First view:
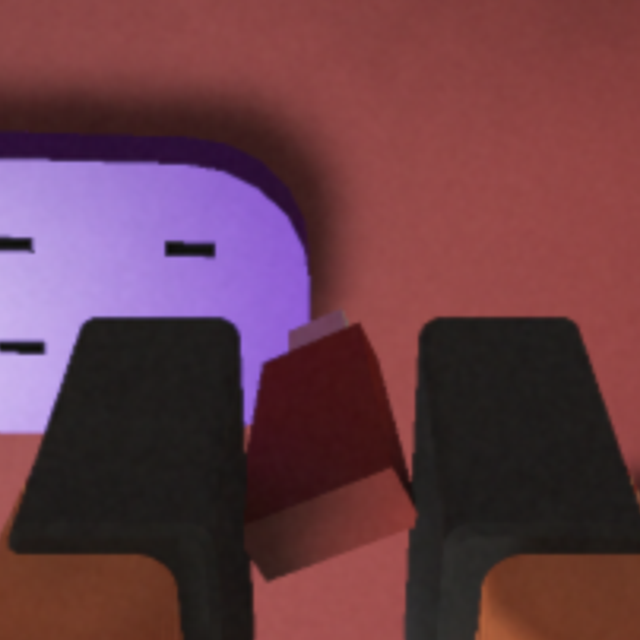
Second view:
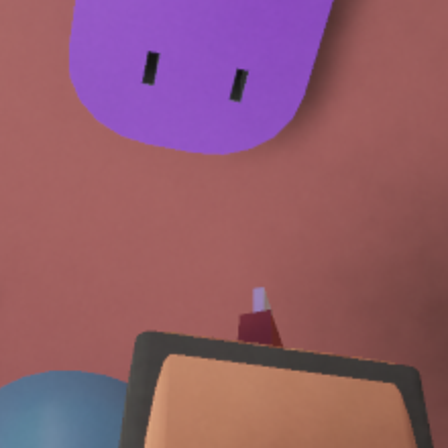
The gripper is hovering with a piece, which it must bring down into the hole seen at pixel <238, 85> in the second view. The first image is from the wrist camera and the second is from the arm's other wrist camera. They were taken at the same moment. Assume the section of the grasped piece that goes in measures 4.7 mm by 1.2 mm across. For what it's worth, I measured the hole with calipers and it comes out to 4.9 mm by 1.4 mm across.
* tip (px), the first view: [318, 325]
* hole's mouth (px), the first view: [190, 249]
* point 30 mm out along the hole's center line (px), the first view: [158, 411]
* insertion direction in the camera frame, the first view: [-0.01, -0.59, 0.81]
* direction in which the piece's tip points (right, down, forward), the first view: [-0.03, -0.59, 0.81]
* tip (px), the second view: [263, 300]
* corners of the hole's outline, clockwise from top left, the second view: [237, 69], [248, 71], [240, 101], [229, 99]
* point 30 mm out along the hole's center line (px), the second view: [235, 232]
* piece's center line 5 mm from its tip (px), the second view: [263, 332]
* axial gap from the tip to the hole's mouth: 26 mm
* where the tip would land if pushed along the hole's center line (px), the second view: [261, 169]
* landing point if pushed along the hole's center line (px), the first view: [318, 195]
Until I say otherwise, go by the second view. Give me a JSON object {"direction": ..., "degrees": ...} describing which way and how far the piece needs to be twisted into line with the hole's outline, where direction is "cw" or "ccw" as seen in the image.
{"direction": "cw", "degrees": 27}
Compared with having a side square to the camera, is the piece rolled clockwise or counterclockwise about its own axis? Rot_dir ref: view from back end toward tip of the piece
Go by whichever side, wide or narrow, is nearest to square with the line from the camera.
counterclockwise
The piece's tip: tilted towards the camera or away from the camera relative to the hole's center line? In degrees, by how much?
towards, 1°
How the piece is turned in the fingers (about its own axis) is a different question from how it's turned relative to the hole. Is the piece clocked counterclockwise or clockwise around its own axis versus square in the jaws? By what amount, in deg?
counterclockwise, 25°
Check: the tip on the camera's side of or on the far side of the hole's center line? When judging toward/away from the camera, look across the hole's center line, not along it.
far side
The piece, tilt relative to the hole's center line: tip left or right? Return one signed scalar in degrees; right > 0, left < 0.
0
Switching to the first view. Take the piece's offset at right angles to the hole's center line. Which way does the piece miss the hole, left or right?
right
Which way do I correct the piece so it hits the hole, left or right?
left
